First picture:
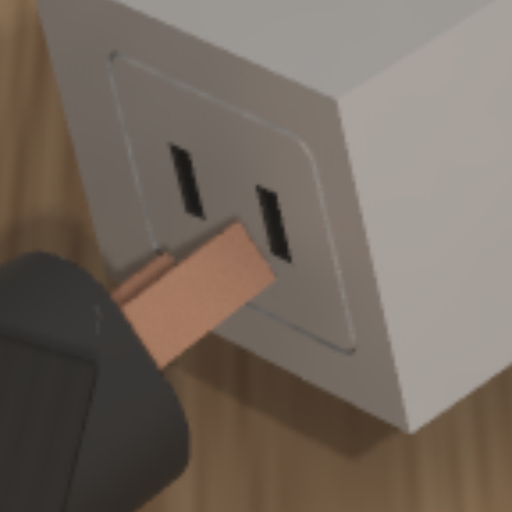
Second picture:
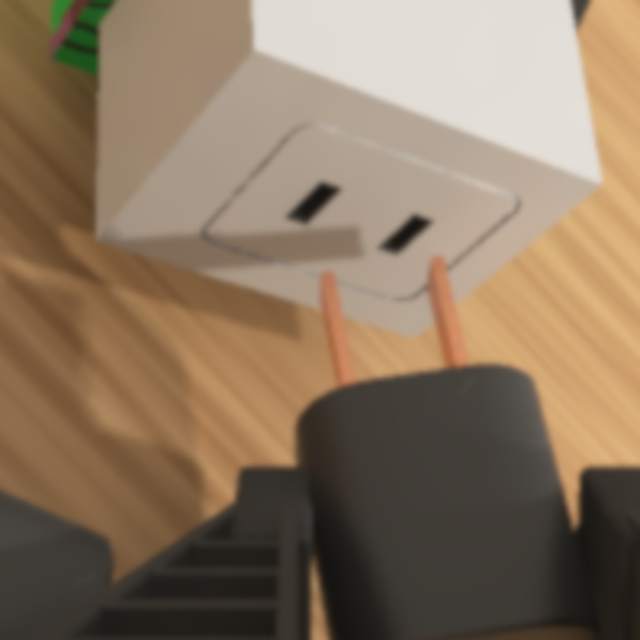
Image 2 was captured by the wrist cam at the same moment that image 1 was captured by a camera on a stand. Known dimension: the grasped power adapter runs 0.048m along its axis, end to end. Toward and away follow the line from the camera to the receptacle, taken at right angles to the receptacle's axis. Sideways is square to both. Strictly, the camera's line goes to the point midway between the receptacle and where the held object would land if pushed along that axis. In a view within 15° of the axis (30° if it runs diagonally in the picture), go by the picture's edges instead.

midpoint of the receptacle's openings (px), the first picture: (230, 202)
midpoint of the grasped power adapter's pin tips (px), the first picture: (219, 265)
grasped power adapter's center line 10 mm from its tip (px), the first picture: (142, 323)
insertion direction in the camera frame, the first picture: [0.66, -0.42, 0.62]
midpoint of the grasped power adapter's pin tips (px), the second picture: (380, 276)
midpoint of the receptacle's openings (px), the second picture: (360, 219)
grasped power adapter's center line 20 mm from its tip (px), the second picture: (414, 429)
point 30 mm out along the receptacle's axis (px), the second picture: (378, 447)
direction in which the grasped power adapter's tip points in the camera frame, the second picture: [-0.16, -0.89, 0.43]
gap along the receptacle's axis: 5.2 mm
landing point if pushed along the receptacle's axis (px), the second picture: (377, 240)
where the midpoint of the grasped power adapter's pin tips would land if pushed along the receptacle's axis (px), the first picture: (262, 237)

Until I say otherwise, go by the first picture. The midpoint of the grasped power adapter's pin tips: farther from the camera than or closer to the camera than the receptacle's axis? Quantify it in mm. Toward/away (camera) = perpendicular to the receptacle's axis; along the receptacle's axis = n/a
1.8 mm closer

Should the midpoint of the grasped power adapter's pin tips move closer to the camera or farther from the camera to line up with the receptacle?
farther

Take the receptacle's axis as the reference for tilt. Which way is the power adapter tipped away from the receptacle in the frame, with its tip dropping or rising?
rising

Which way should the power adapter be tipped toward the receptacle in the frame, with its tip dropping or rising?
dropping

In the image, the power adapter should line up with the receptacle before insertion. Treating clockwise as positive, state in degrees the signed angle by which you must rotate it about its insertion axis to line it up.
+32°

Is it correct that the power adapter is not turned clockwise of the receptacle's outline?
Yes

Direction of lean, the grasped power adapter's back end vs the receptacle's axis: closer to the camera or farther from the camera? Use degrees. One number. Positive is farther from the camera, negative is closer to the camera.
-7

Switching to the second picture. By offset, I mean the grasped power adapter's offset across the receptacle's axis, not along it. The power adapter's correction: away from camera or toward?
Toward the camera.

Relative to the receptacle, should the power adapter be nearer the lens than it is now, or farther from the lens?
Nearer
